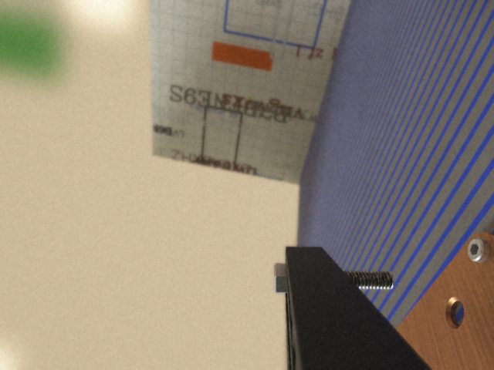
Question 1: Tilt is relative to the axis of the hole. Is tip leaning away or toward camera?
toward
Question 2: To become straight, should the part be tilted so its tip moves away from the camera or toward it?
It should be tilted so its tip moves away from the camera.
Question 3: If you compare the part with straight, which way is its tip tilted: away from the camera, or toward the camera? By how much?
Toward the camera, 4 degrees
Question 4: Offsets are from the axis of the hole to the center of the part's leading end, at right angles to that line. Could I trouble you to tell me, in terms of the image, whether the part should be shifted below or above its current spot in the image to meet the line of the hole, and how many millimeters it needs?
Below, 5 mm
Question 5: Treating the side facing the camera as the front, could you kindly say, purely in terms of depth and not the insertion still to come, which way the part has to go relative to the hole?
Toward the front
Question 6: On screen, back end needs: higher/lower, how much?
Higher, 11°
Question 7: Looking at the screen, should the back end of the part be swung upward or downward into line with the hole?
upward
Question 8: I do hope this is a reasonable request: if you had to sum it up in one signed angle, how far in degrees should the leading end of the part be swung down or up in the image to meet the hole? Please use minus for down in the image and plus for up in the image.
-11°
